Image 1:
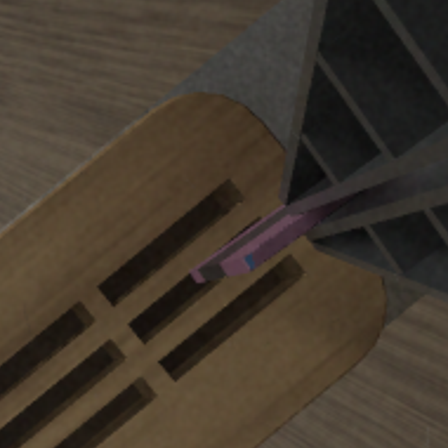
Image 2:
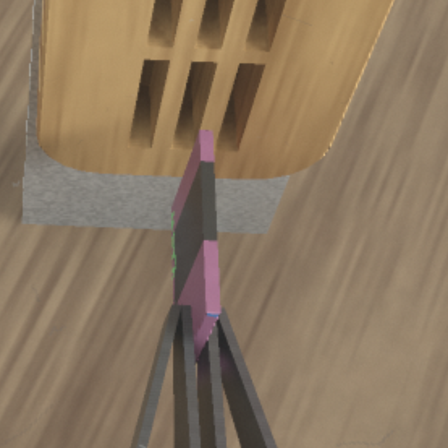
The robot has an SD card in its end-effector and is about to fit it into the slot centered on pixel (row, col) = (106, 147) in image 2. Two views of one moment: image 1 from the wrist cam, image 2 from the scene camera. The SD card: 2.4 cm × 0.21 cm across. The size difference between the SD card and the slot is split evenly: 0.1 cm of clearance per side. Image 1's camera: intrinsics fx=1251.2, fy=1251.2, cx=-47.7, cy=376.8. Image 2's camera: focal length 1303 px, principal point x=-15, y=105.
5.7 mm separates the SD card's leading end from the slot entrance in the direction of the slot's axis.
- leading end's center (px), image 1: x=259, y=229
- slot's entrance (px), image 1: x=232, y=317
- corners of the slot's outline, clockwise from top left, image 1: x=157, y=361, x=290, y=252, x=306, y=273, x=174, y=382
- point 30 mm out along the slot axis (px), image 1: x=292, y=303
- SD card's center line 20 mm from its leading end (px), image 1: x=298, y=216
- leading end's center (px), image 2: x=191, y=170
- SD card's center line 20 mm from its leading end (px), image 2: x=194, y=278
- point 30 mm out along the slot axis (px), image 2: x=152, y=275
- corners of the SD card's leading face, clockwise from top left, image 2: x=199, y=128, x=212, y=129, x=183, y=208, x=171, y=206
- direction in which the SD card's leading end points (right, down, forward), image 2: [0.07, -0.81, 0.58]
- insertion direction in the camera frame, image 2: [0.04, -0.84, 0.55]
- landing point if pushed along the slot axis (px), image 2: x=189, y=140
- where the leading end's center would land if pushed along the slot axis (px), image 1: x=249, y=234
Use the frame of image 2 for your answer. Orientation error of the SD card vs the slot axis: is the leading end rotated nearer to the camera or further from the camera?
further
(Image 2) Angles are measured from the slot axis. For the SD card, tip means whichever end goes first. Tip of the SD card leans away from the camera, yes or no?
Yes
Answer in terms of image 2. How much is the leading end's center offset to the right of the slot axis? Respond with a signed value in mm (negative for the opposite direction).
+7
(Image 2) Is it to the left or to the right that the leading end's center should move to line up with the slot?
left
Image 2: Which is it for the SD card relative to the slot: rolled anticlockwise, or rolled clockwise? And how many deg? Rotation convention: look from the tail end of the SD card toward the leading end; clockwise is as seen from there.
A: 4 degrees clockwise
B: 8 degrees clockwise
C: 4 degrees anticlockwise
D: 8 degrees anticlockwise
A
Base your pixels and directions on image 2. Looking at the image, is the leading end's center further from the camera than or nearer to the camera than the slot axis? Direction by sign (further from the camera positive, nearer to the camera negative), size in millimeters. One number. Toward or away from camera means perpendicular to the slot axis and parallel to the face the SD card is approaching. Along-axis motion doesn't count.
+11
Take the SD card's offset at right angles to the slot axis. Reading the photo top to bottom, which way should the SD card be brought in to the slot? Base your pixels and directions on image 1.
Toward the bottom
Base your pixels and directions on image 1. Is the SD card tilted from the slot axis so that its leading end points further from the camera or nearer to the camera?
further
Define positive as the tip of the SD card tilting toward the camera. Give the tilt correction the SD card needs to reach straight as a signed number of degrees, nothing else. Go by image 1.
2
